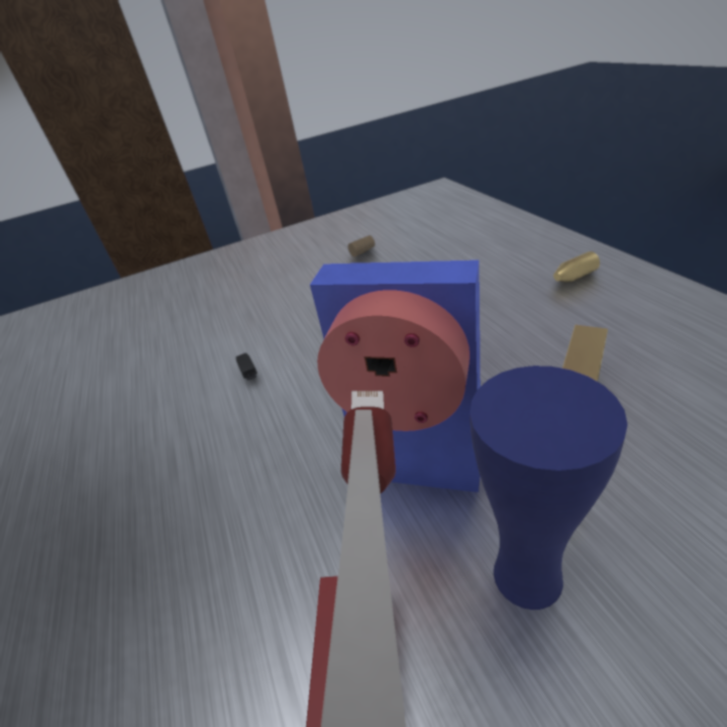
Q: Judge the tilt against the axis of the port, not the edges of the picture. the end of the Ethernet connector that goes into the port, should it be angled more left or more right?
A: right
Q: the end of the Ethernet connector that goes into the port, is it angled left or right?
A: left
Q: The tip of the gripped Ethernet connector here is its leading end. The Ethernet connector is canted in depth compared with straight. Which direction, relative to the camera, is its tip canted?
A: Away from the camera
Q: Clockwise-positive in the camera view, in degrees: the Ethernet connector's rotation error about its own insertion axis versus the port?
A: 8.2°
